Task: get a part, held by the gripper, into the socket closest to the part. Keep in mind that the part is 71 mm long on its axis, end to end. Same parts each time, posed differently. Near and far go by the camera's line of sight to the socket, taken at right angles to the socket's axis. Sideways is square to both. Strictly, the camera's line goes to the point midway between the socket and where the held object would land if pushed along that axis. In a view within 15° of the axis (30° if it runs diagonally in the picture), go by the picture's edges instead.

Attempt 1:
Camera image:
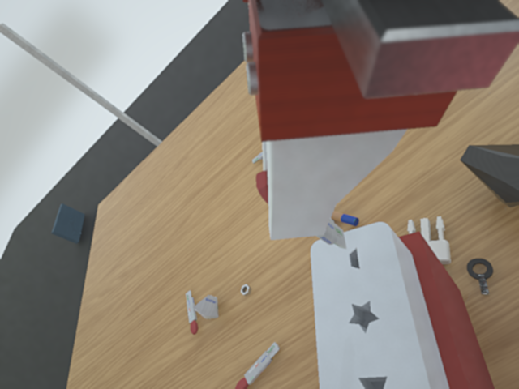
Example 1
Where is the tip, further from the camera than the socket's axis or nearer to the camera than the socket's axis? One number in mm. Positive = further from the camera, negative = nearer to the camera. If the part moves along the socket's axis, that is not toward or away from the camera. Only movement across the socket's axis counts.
-3
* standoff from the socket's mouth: 24 mm

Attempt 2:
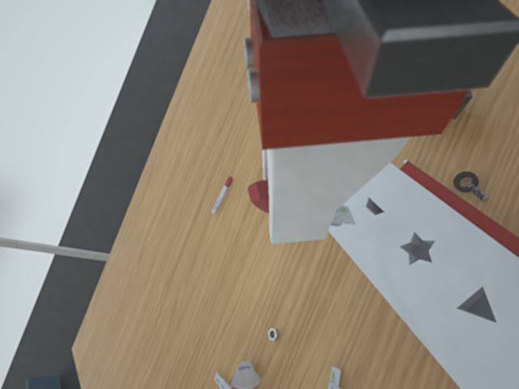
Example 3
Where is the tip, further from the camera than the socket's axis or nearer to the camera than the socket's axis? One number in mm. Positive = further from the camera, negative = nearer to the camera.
2
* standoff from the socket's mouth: 12 mm
